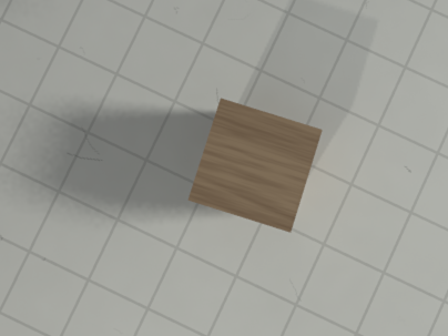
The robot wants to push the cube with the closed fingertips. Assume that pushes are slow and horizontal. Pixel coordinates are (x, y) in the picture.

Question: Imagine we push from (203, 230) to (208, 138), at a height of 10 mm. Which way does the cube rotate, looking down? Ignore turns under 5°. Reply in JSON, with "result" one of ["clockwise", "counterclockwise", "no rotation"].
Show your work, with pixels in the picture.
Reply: In the picture, it goes mostly up.
The center of mass is at (257, 163).
The push's line passes left of the center of mass.
Pushing up, left of the center of mass, turns it clockwise.
Answer: {"result": "clockwise"}
